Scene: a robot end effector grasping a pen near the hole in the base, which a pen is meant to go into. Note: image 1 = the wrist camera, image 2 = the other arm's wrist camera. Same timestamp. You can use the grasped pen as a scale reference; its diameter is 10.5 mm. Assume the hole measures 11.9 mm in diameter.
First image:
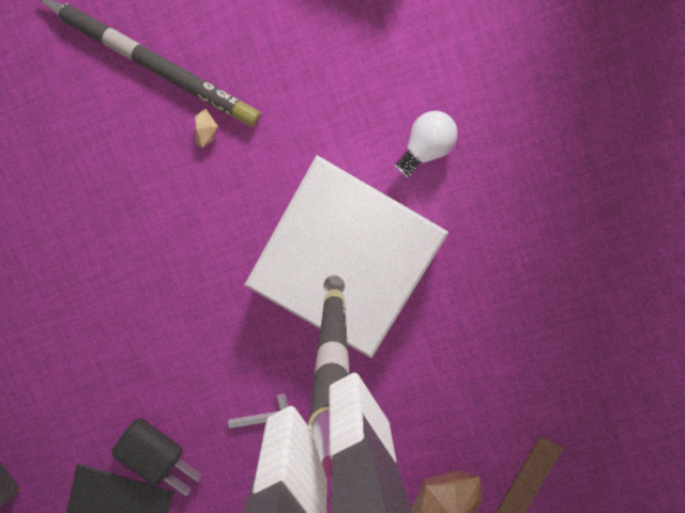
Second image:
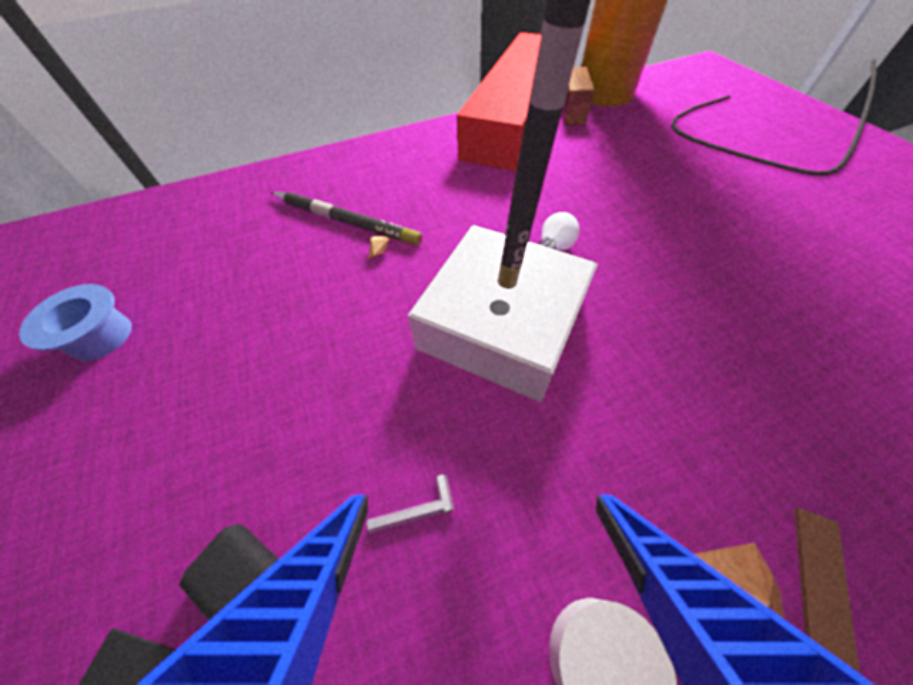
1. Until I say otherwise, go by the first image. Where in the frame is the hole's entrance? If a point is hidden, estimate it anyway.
[334, 285]
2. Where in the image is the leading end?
[334, 299]
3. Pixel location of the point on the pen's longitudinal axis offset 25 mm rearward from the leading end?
[334, 312]
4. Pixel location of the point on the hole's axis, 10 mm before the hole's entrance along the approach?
[332, 289]
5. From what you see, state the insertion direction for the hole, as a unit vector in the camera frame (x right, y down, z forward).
[0.05, -0.14, 0.99]
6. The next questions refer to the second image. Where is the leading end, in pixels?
[507, 282]
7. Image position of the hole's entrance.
[499, 307]
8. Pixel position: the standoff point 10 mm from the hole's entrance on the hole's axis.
[501, 295]
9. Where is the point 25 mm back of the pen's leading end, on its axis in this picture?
[515, 242]
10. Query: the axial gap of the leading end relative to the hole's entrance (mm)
21.9
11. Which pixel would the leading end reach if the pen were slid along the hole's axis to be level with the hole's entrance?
[503, 310]
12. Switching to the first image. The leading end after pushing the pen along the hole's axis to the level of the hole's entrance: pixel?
[337, 290]
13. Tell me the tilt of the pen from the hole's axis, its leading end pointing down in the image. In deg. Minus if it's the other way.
-1
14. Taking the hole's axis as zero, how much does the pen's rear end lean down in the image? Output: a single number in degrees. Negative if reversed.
1
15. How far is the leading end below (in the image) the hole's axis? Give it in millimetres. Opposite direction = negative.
2.4
